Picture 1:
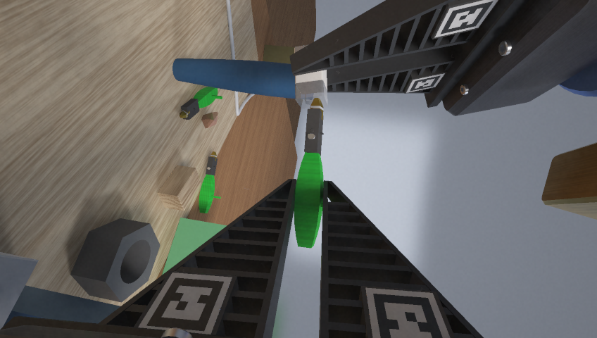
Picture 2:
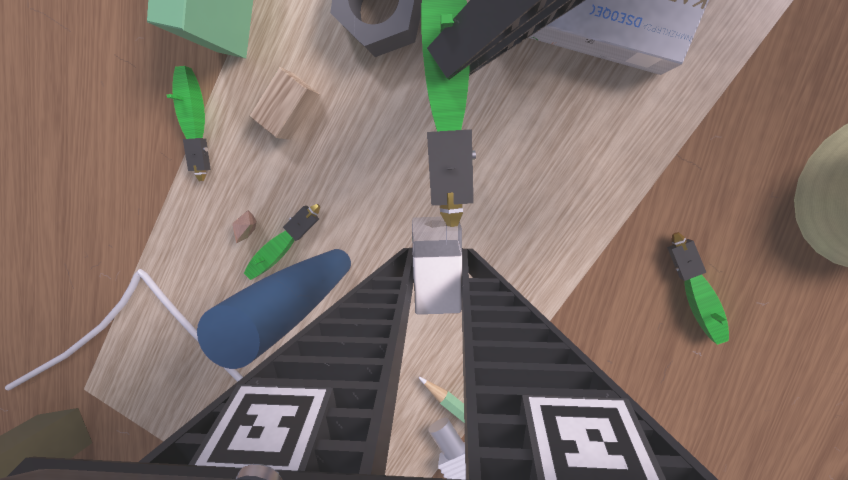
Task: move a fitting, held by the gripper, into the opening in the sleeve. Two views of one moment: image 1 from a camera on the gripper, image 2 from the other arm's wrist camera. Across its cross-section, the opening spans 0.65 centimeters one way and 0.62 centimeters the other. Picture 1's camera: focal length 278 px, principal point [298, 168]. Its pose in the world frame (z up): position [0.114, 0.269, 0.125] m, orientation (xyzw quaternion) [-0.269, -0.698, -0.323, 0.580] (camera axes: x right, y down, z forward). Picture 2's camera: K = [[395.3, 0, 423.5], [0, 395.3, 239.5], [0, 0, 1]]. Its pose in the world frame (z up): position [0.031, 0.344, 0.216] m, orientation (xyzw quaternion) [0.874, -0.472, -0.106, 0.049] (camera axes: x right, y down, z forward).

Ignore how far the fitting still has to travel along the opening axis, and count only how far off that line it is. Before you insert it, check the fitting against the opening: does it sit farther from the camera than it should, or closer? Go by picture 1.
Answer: Closer

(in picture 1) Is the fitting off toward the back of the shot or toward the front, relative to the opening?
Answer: Toward the front

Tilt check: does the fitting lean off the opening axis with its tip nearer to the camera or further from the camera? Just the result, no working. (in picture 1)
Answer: Nearer

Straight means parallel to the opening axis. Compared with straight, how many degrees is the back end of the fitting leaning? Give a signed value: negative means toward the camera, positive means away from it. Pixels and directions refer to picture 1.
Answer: +3°

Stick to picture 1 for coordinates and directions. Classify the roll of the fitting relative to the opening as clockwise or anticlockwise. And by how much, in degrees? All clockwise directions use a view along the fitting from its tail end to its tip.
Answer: 2 degrees clockwise
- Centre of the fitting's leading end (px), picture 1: [316, 98]
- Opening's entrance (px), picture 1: [312, 102]
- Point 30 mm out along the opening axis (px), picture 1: [313, 169]
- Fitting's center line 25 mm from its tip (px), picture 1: [312, 156]
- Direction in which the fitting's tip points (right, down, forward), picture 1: [0.08, -0.99, 0.08]
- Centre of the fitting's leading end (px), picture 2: [452, 225]
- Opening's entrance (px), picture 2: [436, 223]
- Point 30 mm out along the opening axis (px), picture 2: [433, 104]
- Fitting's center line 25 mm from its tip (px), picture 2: [448, 125]
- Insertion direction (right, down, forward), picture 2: [0.03, 0.94, 0.35]
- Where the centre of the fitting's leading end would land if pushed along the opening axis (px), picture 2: [452, 226]
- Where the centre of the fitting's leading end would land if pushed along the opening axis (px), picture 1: [316, 98]

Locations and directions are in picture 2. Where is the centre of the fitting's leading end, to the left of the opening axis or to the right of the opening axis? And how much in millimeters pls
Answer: 4.4 mm right

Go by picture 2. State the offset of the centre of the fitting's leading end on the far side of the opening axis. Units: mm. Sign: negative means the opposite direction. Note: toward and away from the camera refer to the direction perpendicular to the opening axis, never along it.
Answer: -2.7

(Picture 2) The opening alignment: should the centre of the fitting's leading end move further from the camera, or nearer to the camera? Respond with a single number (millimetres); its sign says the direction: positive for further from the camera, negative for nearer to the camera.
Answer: 2.7
